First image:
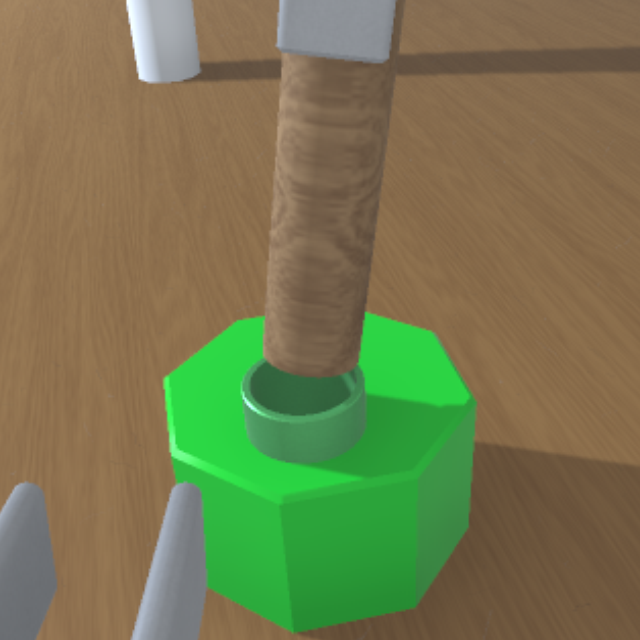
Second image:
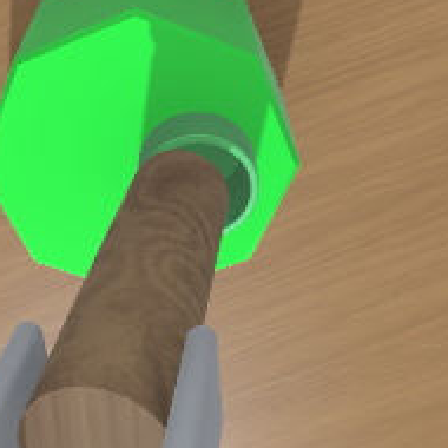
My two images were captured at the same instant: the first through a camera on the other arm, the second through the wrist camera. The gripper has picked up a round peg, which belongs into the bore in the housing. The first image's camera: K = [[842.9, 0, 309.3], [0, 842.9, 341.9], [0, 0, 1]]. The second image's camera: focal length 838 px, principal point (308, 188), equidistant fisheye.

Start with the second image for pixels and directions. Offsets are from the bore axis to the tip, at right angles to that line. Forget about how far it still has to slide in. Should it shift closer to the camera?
No
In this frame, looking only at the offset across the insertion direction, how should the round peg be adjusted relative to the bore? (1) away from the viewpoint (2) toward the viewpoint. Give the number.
1
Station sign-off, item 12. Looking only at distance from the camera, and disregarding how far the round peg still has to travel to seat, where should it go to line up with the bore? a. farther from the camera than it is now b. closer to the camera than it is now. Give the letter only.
a
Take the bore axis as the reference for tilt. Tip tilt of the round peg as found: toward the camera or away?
As found, the tip is tilted 7° away from the camera.
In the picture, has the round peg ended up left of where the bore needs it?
Yes
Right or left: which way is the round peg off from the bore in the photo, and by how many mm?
Left, 4.6 mm
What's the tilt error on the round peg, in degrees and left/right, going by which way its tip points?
8° right
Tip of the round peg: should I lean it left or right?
Left.
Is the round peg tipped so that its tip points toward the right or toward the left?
Its tip points toward the right.
